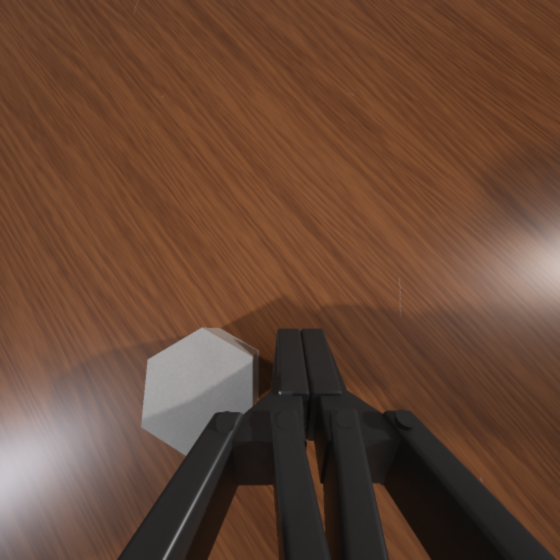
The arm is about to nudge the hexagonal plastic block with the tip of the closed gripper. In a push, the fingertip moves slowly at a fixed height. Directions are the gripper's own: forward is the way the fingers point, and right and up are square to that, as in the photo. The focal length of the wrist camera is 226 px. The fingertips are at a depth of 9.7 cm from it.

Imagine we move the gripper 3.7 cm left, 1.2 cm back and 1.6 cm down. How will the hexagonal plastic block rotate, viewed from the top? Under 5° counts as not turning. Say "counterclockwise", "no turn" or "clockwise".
clockwise

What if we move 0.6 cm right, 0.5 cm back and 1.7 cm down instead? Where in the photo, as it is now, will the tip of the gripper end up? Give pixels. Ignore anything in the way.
[312, 387]
